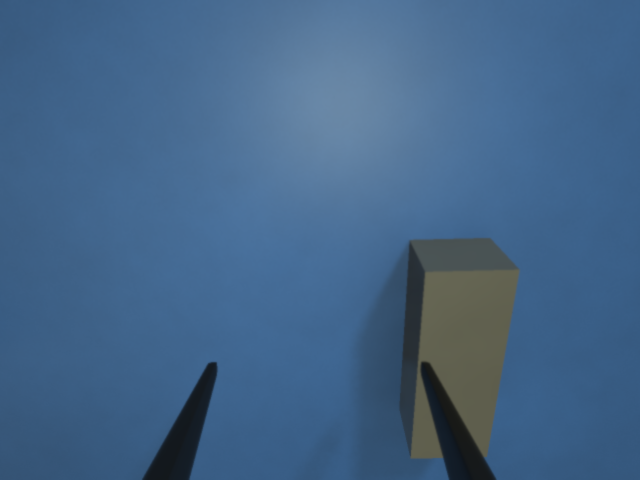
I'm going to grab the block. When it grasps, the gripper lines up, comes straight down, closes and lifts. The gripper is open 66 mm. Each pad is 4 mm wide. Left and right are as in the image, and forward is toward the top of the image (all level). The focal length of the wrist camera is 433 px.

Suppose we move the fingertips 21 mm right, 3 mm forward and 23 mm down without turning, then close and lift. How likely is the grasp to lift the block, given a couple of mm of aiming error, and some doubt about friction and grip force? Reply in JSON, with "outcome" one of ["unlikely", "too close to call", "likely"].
{"outcome": "unlikely"}
